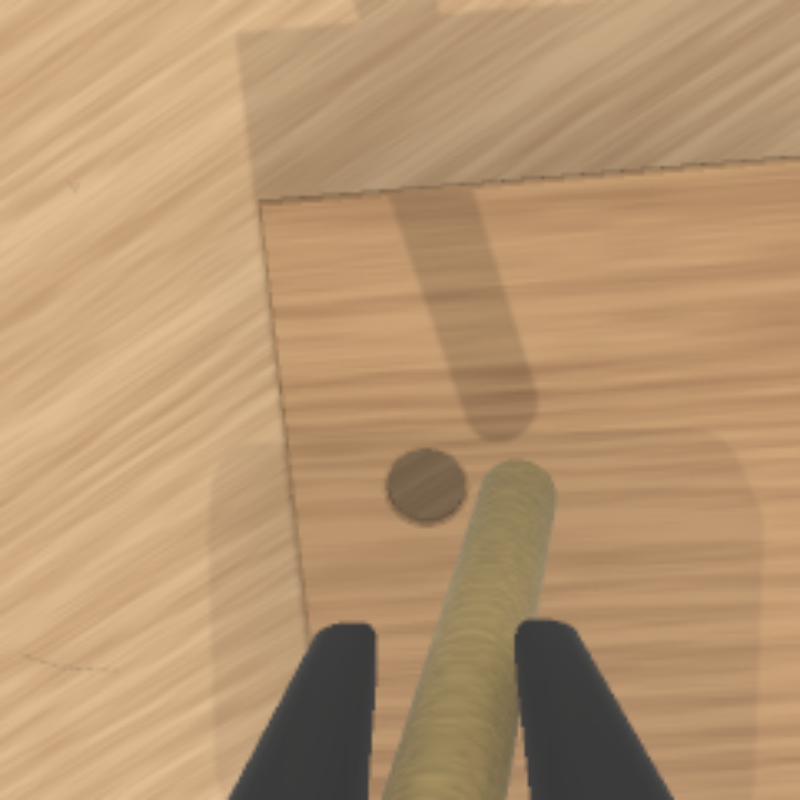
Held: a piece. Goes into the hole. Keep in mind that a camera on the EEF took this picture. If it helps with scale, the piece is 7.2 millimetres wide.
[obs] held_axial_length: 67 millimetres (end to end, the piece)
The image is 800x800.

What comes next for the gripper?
Tilt the piece's tail end 6° right, pivoting on its tip. Move the piece 0.88 cm left and 0.19 cm away from the camera. Then guide it straight in.
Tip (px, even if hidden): (518, 494)
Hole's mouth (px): (426, 487)
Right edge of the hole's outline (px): (465, 488)
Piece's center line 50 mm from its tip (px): (451, 774)
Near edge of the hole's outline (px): (427, 449)
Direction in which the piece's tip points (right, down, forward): [0.15, -0.24, 0.96]
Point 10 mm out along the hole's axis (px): (421, 523)
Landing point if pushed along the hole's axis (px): (517, 472)
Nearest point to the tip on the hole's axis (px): (423, 509)
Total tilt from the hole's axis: 6°
